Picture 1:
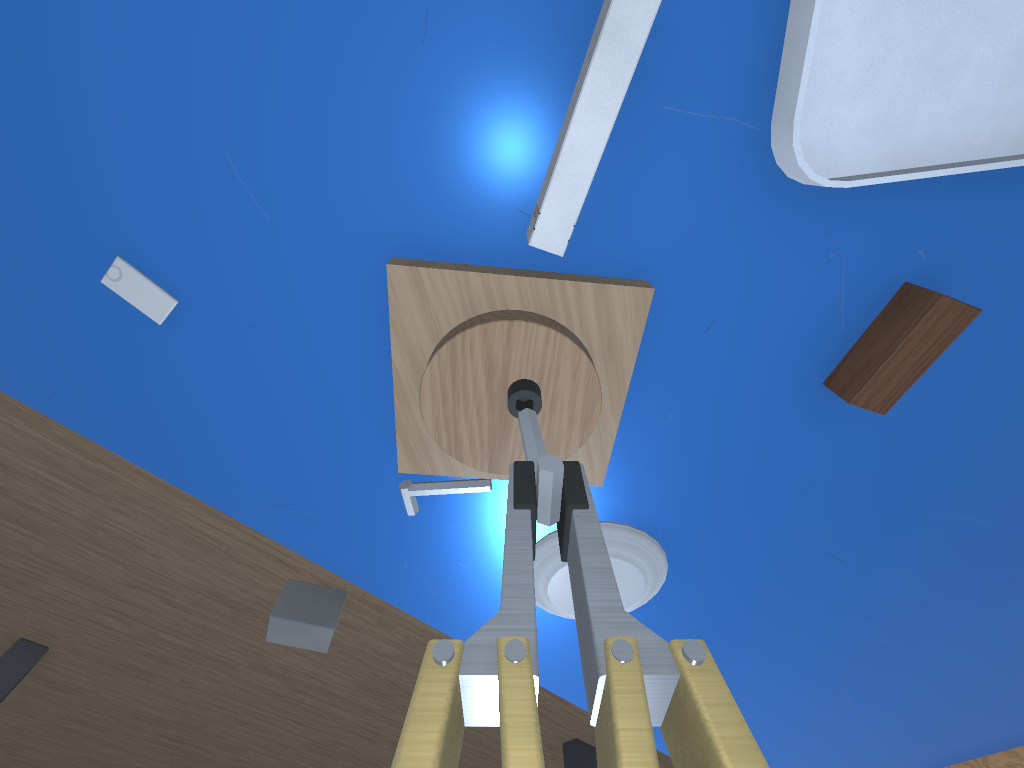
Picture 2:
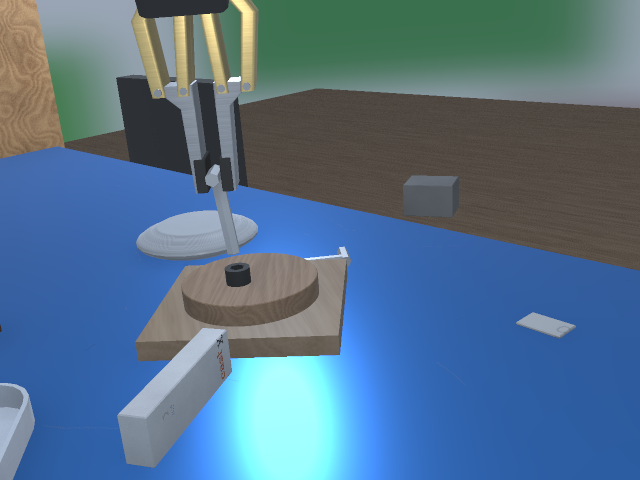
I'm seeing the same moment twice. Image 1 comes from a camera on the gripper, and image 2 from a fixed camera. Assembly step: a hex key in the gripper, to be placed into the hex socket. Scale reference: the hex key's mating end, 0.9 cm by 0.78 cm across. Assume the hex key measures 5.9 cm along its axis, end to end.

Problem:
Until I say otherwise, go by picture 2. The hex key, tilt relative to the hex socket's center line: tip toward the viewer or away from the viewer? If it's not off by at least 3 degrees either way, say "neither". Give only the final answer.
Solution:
neither
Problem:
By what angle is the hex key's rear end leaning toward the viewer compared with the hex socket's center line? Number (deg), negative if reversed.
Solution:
-1.3
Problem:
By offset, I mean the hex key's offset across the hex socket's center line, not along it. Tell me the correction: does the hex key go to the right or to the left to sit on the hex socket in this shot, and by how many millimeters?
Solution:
To the right, 0.8 millimeters
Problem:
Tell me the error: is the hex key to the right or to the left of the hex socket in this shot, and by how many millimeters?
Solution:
To the left, 0.8 millimeters
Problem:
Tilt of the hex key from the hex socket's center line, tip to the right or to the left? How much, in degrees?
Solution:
right, 5.6 degrees
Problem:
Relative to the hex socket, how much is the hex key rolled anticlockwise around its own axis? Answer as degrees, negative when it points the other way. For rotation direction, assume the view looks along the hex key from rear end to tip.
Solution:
5.2
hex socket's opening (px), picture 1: (524,405)
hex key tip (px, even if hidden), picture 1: (526,415)
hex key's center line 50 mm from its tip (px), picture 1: (545,496)
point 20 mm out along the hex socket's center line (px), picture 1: (525,429)
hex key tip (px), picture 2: (234,253)
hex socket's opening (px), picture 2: (237,267)
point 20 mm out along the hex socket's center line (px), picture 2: (233,238)
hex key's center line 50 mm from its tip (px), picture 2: (217,180)
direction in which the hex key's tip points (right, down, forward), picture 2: [0.17, 0.93, 0.32]
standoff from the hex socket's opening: 10.7 mm
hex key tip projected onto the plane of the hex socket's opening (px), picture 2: (235,268)
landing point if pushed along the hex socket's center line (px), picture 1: (525,402)
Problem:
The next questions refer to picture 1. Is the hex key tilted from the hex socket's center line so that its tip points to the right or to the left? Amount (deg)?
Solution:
left, 5.7 degrees
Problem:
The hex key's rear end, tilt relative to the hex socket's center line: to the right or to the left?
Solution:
right
